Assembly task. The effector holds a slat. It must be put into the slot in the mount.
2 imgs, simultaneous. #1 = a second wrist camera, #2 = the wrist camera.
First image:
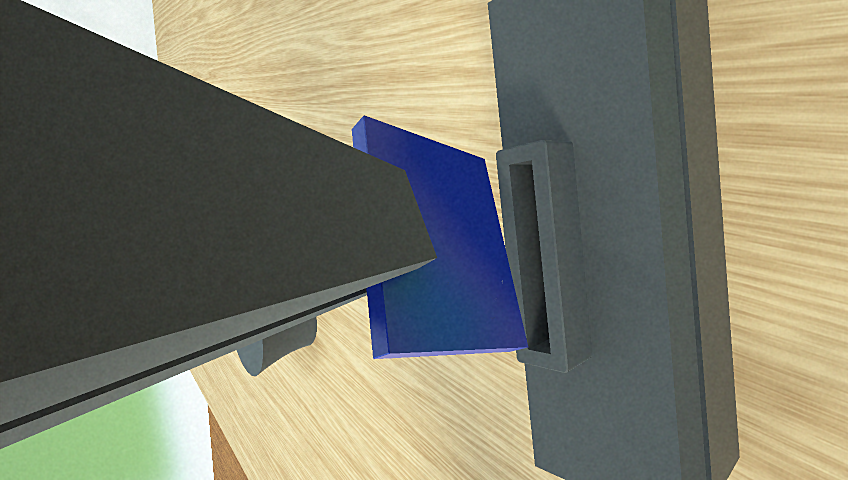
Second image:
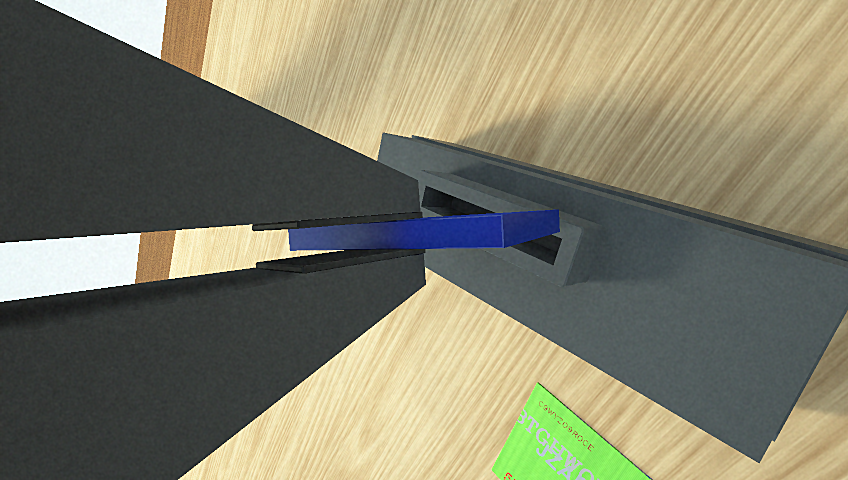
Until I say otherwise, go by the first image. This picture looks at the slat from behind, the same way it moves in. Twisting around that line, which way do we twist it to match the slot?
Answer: Clockwise.
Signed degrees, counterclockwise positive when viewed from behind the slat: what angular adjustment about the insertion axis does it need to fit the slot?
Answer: -21
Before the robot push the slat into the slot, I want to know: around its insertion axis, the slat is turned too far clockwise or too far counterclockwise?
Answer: Too far counterclockwise
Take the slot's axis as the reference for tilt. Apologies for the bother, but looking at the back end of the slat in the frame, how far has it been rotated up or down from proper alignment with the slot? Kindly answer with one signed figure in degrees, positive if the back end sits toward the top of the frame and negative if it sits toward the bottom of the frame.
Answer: +15°
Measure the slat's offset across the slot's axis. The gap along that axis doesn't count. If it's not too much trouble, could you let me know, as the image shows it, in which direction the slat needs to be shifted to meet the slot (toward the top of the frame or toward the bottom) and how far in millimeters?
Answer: Toward the bottom of the frame, 5 mm
